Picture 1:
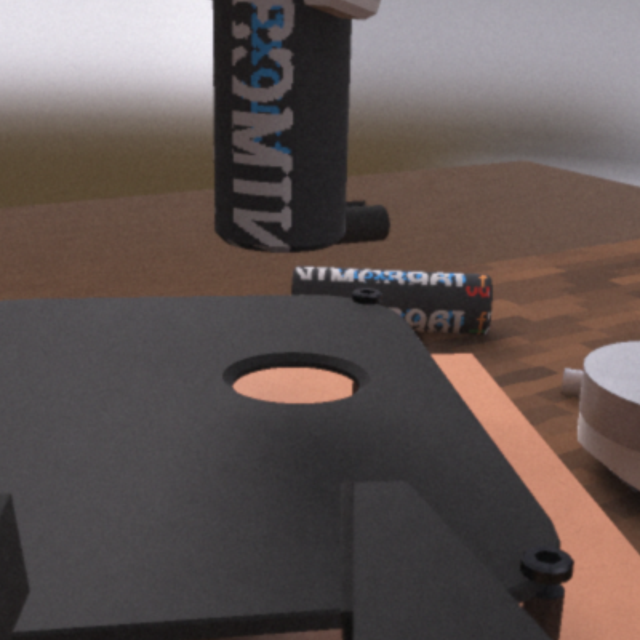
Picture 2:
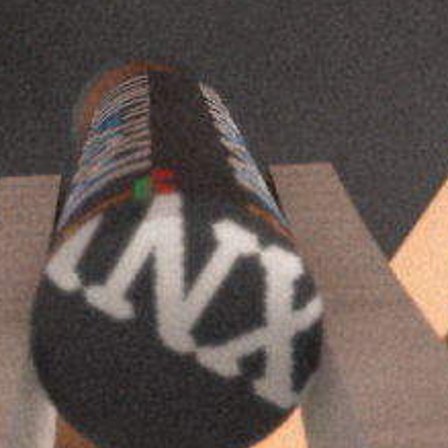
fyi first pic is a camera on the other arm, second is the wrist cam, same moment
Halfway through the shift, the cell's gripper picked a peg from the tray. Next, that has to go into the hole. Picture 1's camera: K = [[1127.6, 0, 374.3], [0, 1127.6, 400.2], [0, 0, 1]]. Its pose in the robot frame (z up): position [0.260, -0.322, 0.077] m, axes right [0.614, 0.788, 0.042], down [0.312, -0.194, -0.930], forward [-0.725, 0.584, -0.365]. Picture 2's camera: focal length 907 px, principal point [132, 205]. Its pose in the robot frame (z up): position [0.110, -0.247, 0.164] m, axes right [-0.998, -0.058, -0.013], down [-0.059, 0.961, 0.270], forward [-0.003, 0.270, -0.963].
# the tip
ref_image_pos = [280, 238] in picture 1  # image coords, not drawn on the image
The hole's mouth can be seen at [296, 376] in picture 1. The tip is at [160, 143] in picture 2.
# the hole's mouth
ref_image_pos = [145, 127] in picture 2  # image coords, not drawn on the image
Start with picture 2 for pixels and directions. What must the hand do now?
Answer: Move the peg 2.2 mm left and 2.2 mm down in the image. Then slide it straight in.
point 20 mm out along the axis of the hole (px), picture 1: [298, 264]
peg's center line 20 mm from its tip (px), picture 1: [281, 115]
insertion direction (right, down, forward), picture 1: [-0.04, 0.93, 0.36]
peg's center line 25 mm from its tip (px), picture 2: [164, 186]
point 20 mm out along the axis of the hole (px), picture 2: [145, 151]
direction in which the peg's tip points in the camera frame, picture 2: [0.01, -0.27, 0.96]
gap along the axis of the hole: 24.1 mm
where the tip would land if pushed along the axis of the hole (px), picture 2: [158, 114]
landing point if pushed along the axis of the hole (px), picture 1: [278, 375]
